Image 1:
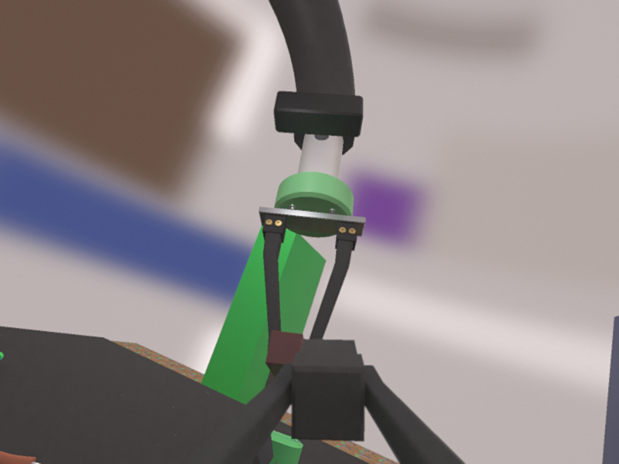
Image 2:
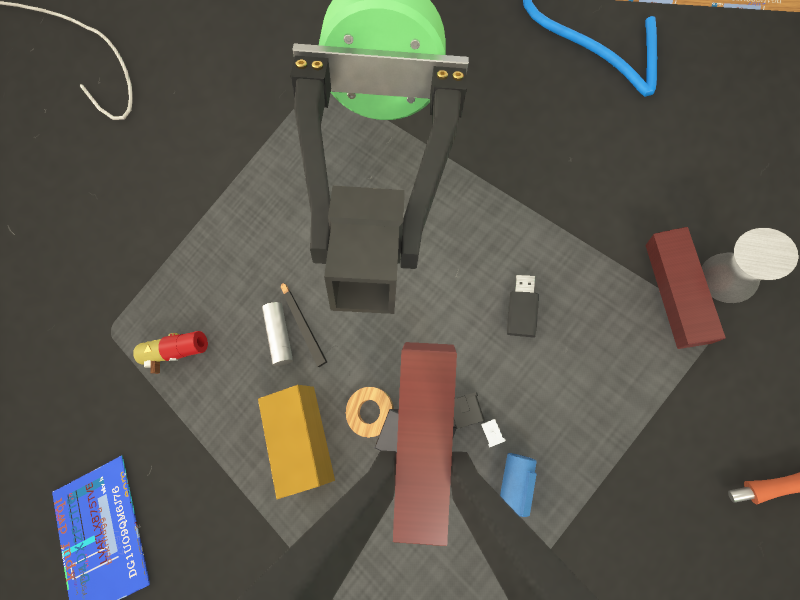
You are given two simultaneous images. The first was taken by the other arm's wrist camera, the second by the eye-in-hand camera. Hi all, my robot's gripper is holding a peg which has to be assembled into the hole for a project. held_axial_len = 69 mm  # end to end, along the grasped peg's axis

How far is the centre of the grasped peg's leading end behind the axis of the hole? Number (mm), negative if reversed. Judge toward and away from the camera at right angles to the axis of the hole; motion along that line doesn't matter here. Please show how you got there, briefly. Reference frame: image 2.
Image 2: leading end at [429, 346], hole at [361, 296]
Image 1: leading end at [284, 347], hole at [329, 364]
Let g be the gap along the axis, d the offset away from image 2's camera, and s the offset to the right in image 2
s ≈ 26.5 mm
In image 2 it looks 16.2 mm out along the axis: 0.87 g + 0.49 d - 0.04 s = 16.2
In image 1 it looks 8.0 mm out along the axis: 0.34 g - 0.94 d - 0.01 s = 8.0
Solving: g = 20.6 mm, d = -1.3 mm
=> -1.3

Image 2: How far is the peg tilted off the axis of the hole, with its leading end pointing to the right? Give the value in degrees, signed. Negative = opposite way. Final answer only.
0

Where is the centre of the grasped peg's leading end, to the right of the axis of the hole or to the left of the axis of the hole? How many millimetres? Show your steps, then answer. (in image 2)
Leading end at [429, 346], hole at [361, 296]
Gap along the axis ≈ 20.6 mm
Pushed straight in, it lands at [429, 297]
Its miss has a component of 67.9 px to the right
Scale that way ≈ 2.56 px/mm
Offset = 67.9 / 2.56 = 26.5 mm
=> Right, 26.5 mm

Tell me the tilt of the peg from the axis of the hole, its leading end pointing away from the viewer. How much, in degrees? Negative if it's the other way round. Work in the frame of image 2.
-32

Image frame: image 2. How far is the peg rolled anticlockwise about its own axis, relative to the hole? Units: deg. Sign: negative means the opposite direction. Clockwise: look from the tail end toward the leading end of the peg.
5
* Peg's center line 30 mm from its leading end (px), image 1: [289, 360]
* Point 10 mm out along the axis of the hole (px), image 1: [329, 358]
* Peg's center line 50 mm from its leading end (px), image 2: [422, 480]
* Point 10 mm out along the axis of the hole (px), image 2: [359, 319]
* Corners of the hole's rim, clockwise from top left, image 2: [331, 280], [389, 283], [388, 310], [336, 308]
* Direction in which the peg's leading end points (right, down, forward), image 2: [0.05, -1.00, -0.04]
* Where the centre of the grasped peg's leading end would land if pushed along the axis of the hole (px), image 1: [279, 360]
